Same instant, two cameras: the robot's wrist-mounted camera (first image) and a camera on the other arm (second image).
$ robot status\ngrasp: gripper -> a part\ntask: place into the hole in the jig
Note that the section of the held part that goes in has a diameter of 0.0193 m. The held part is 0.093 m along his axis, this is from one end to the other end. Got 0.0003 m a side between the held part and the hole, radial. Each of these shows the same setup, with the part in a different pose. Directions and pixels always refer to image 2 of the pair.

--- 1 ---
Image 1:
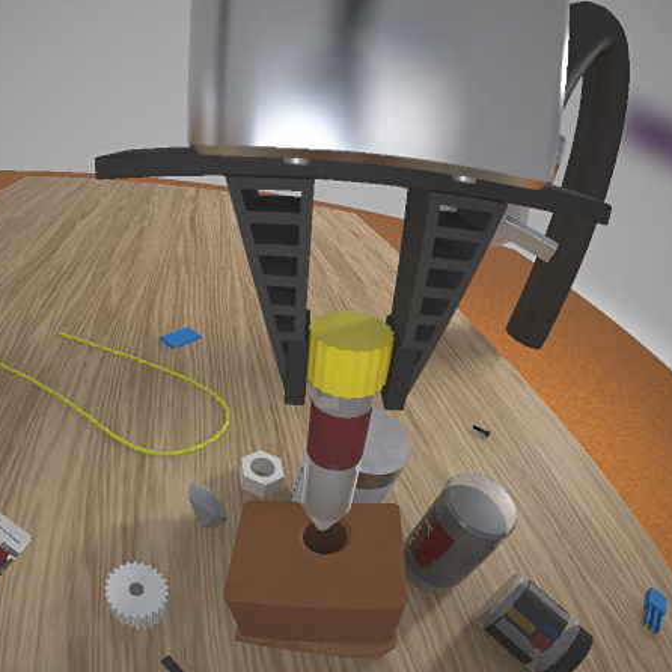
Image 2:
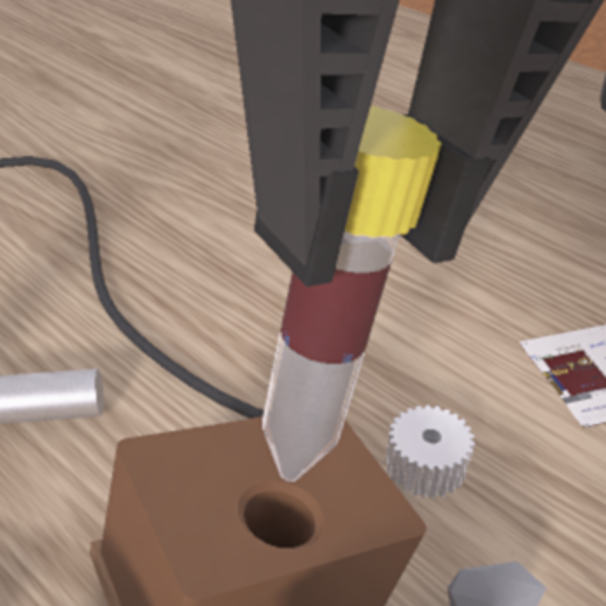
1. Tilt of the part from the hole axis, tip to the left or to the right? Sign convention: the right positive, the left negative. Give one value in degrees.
4
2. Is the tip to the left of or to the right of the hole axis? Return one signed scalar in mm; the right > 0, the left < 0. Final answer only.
-1.6
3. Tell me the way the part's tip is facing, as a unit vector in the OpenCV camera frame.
[-0.17, 0.75, 0.64]

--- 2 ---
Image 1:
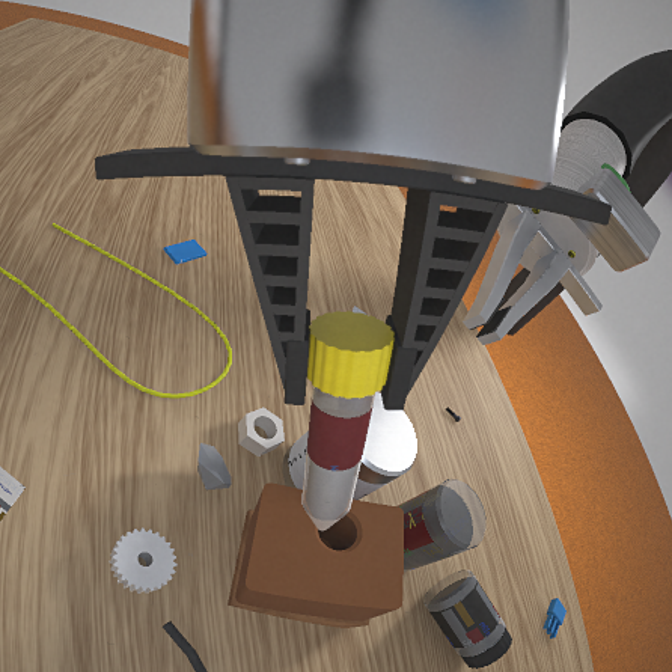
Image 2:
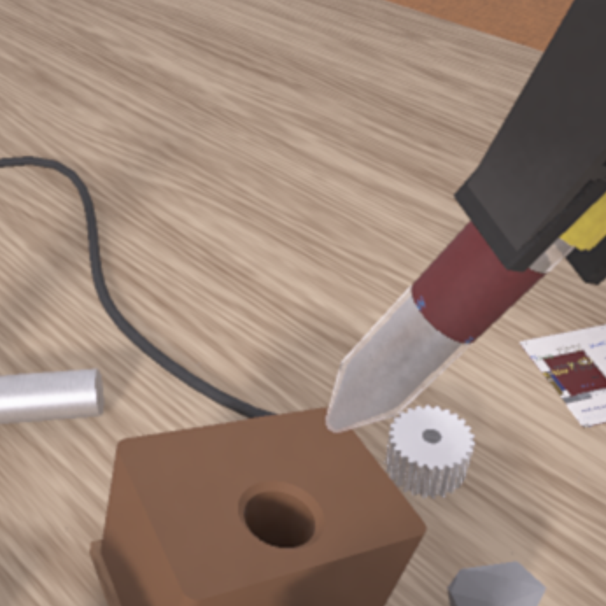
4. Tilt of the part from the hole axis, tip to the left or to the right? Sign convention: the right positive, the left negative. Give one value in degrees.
-18
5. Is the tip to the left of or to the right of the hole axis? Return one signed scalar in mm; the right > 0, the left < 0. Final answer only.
4.4
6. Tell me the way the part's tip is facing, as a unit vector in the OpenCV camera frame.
[-0.53, 0.60, 0.60]

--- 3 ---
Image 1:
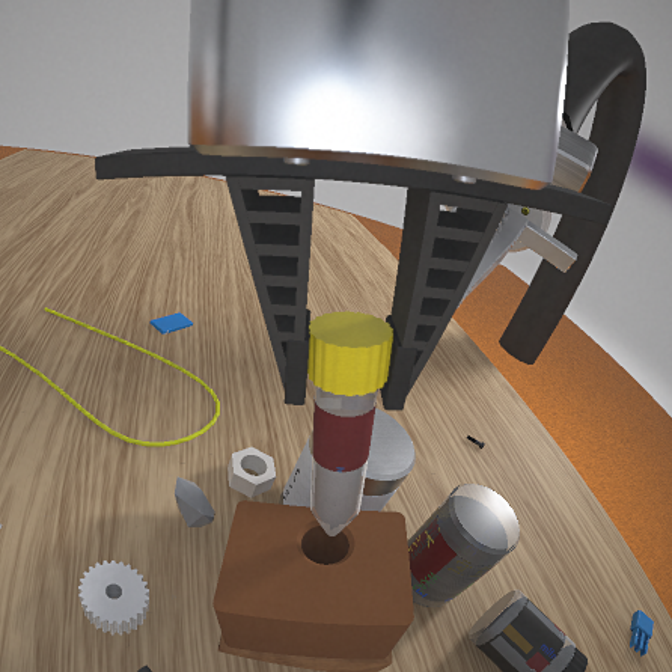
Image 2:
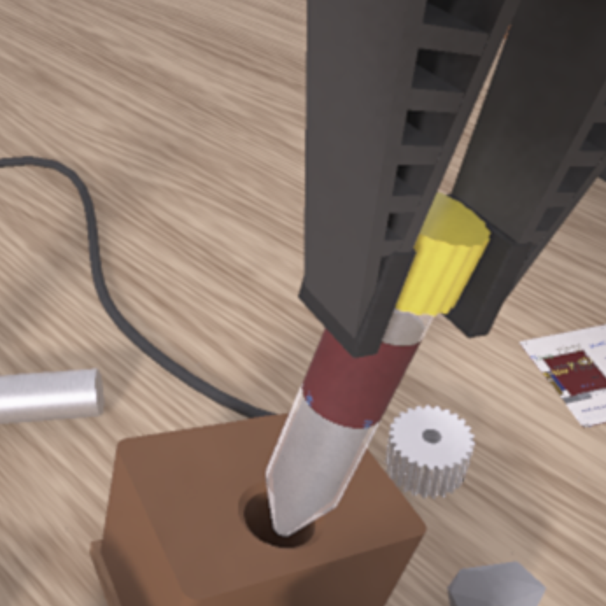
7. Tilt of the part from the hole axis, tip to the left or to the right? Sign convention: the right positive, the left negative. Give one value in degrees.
-3
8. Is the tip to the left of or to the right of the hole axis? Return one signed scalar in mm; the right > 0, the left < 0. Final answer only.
1.6
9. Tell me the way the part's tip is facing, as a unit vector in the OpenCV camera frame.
[-0.30, 0.75, 0.59]

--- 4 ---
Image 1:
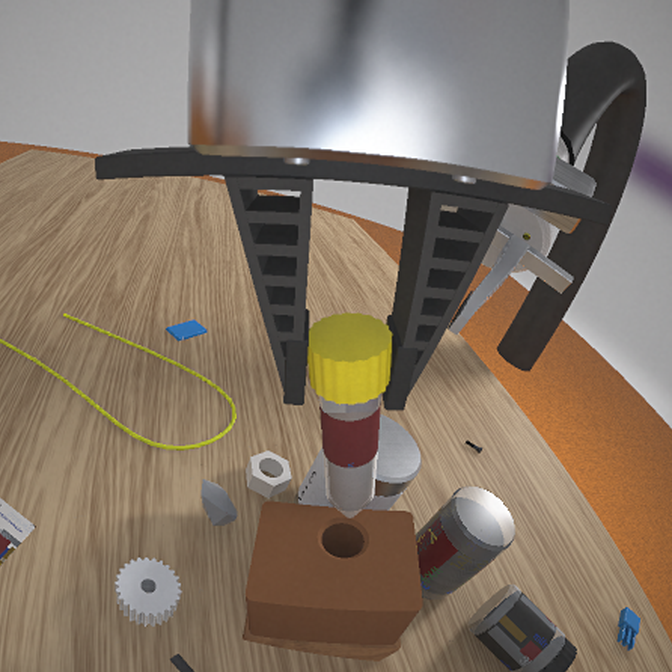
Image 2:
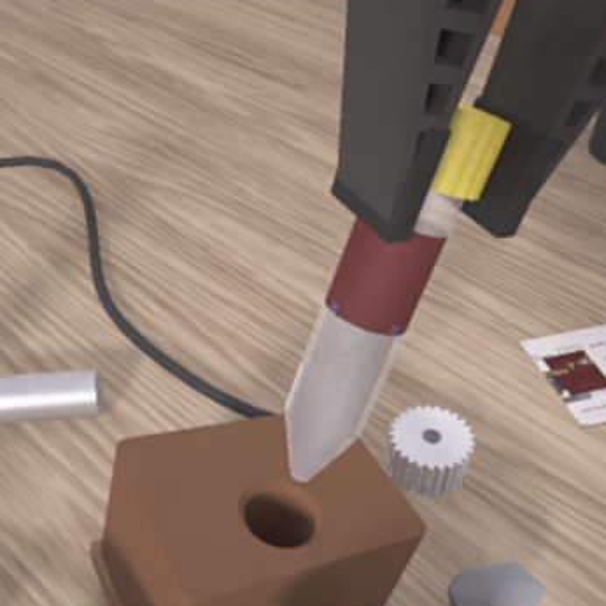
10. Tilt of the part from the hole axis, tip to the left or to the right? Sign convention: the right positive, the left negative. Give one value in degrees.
-2
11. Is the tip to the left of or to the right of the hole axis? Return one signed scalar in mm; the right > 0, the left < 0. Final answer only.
1.0
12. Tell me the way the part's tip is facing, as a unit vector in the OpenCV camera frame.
[-0.32, 0.84, 0.44]

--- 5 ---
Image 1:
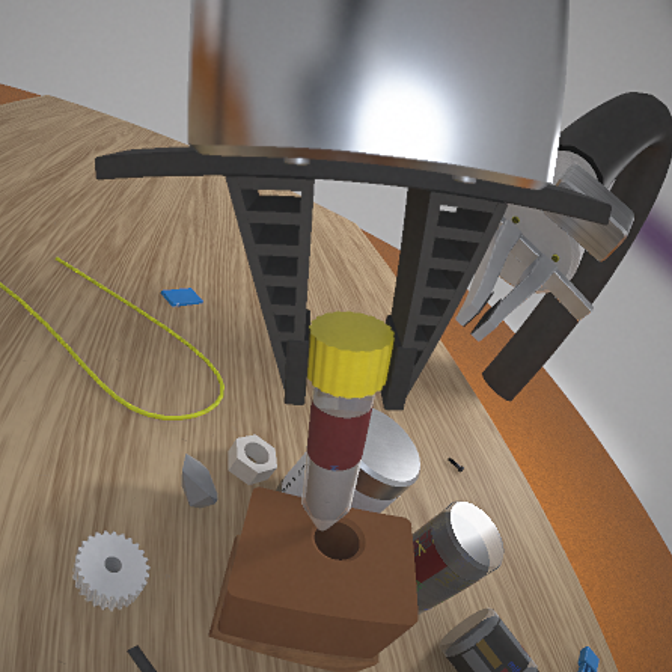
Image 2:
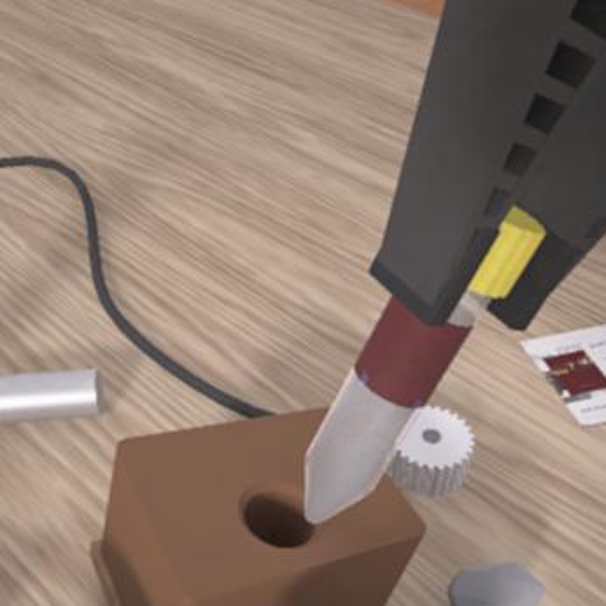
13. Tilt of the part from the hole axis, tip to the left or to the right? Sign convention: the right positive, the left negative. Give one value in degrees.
-7
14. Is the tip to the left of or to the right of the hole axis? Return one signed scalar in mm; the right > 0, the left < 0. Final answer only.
8.1
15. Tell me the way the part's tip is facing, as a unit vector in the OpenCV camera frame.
[-0.40, 0.79, 0.48]
